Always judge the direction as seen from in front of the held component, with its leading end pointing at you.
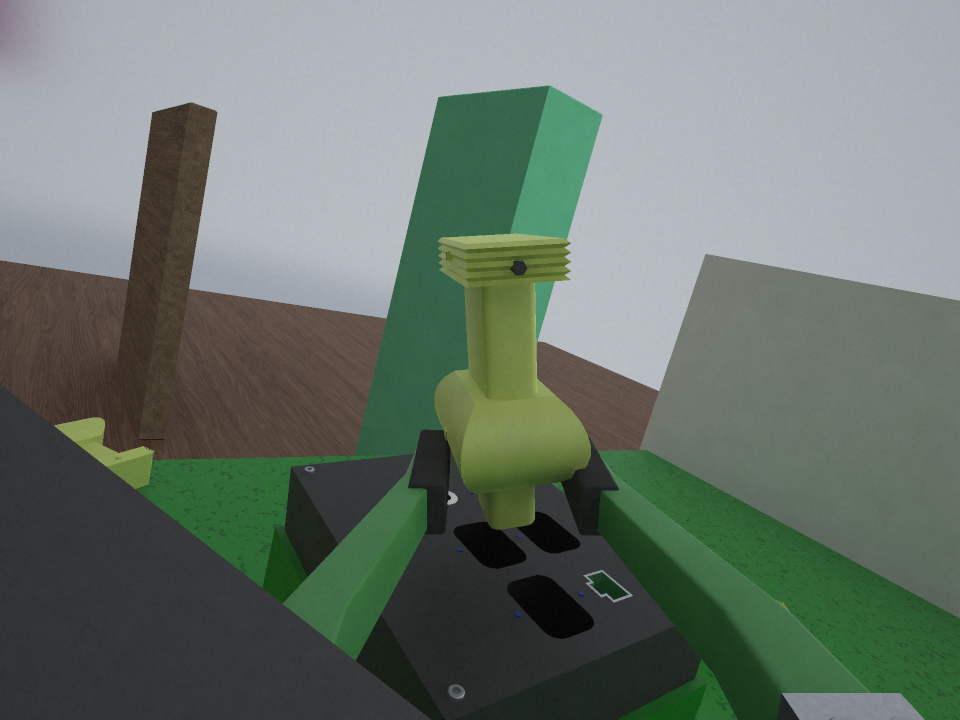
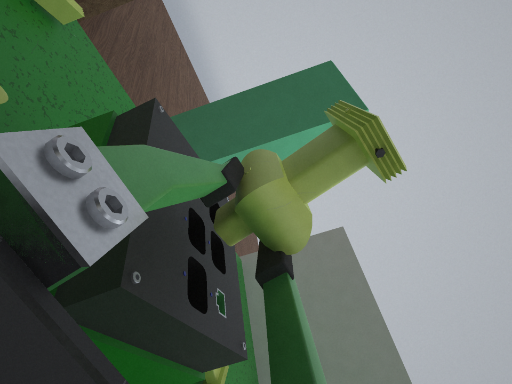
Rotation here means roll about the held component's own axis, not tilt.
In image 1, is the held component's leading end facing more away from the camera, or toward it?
away
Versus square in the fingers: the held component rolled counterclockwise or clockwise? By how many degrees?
10° clockwise
